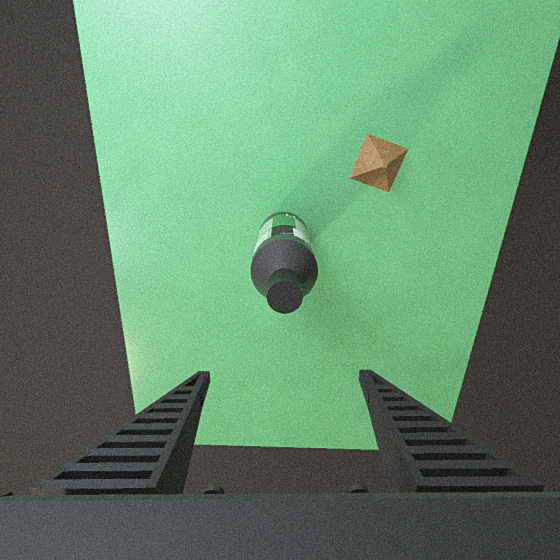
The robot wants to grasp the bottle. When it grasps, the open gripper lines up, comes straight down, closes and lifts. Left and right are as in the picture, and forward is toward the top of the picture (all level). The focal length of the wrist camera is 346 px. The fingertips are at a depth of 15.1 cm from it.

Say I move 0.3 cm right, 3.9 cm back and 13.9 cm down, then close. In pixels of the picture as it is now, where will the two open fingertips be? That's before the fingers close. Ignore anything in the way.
[247, 311] and [324, 310]

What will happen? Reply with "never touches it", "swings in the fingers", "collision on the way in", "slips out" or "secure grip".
never touches it

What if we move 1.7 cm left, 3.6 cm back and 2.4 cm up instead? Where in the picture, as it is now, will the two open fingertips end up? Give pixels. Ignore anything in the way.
[163, 485] and [321, 484]

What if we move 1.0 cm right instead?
[233, 376] and [382, 374]

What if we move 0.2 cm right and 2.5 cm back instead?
[217, 419] and [357, 418]

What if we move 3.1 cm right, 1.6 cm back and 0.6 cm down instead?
[281, 396] and [419, 394]

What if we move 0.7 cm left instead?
[194, 375] and [343, 374]

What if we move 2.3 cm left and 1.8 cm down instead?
[170, 352] and [304, 351]

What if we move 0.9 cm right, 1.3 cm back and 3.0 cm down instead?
[239, 360] and [361, 359]

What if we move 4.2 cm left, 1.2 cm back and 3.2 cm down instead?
[144, 357] and [265, 356]
